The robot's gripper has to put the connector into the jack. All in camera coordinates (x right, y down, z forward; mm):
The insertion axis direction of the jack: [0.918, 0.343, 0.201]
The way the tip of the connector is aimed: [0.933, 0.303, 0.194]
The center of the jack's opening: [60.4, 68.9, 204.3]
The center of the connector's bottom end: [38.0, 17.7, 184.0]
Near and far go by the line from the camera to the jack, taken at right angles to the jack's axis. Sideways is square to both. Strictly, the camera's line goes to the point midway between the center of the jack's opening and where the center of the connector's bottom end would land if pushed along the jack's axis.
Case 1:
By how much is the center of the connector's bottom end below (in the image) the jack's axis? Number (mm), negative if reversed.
-38.2
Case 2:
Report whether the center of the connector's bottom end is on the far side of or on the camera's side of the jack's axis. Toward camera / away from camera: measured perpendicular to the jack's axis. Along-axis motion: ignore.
camera's side
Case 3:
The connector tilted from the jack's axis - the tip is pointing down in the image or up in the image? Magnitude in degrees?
2 deg up
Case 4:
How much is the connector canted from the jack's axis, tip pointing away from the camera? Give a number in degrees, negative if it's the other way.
-1
